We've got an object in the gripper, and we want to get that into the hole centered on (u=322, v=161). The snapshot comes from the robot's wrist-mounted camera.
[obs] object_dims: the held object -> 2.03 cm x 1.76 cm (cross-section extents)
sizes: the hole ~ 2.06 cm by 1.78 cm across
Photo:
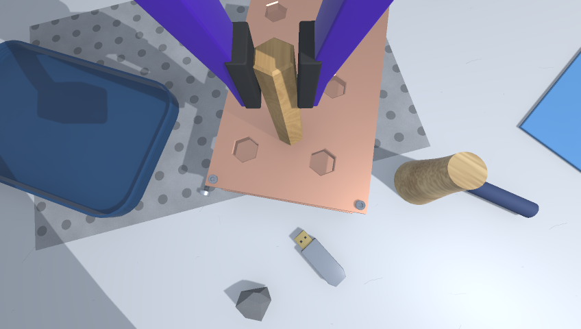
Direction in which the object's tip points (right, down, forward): [0.11, 0.28, 0.95]
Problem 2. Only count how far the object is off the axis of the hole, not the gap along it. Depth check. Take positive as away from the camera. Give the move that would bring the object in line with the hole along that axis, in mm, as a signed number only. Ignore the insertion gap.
-17.8
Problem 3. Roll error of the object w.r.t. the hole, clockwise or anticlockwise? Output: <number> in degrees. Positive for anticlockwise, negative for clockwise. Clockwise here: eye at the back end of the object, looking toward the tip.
9.8
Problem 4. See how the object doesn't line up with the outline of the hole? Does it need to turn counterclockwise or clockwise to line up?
clockwise
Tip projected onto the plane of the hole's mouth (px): (291, 134)
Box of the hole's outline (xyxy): [310, 149, 335, 174]
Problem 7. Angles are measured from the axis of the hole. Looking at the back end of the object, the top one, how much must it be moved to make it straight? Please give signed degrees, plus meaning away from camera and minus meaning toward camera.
-3.8°
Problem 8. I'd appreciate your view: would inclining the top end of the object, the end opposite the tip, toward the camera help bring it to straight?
Yes
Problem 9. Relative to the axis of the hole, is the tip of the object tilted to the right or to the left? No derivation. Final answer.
Right
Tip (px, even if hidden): (291, 134)
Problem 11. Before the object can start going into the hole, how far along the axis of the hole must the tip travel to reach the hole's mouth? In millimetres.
Unclear when looking along the axis: probably 0 to 9 mm. A look from the side would settle it.
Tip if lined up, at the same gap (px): (322, 161)
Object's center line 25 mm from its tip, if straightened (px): (290, 122)
